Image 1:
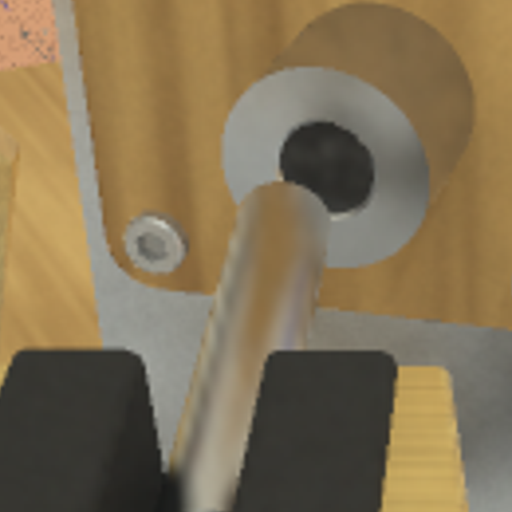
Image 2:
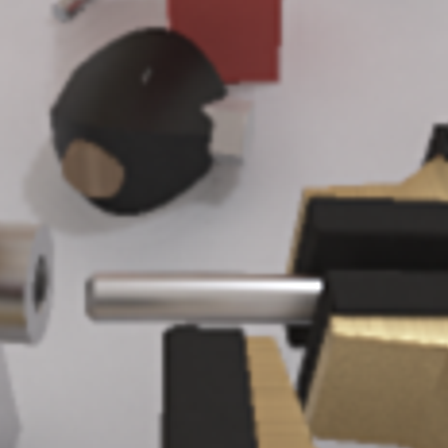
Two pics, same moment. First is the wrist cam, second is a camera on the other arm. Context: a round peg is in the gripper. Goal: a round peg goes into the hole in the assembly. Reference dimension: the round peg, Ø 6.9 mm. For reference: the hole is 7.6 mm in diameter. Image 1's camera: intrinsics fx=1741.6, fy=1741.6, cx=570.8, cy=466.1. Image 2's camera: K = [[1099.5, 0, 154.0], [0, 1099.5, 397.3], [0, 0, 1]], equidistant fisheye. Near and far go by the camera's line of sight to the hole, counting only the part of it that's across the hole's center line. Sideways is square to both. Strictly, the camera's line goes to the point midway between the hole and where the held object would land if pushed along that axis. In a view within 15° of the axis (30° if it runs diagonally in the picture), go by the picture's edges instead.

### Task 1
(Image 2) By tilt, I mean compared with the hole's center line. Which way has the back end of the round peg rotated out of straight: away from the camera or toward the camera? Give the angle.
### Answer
Away from the camera, 12°

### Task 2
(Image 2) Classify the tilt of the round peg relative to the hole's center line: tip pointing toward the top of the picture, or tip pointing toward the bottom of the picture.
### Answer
down

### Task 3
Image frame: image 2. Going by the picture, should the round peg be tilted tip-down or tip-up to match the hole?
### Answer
tip-up
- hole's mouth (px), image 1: x=325, y=170
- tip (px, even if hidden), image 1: x=285, y=215
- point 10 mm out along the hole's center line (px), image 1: x=283, y=226
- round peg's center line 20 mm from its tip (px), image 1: x=248, y=374
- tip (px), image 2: x=86, y=297
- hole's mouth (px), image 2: x=40, y=284
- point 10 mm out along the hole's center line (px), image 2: x=112, y=289
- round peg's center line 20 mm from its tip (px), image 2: x=232, y=298
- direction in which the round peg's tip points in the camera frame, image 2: [-1.00, 0.00, -0.08]
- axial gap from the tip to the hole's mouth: 6.5 mm
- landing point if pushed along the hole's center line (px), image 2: x=39, y=294
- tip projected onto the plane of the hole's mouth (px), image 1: x=312, y=179

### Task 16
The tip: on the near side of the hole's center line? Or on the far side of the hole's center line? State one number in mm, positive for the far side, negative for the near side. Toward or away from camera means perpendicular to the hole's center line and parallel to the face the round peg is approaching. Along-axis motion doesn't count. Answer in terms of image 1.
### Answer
1.3

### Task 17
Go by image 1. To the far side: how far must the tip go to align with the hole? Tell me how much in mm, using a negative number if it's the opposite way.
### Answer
-1.3
